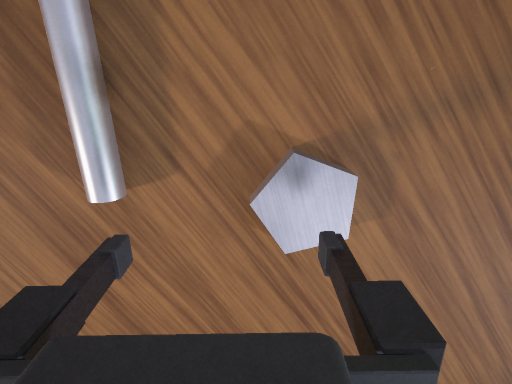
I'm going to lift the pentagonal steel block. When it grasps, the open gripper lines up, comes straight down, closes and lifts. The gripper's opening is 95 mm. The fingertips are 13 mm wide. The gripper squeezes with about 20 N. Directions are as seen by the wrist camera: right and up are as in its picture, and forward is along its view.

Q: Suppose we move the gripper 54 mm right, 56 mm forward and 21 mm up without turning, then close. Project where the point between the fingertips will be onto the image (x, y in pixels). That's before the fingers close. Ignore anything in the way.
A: (311, 202)

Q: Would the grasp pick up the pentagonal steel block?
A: Yes
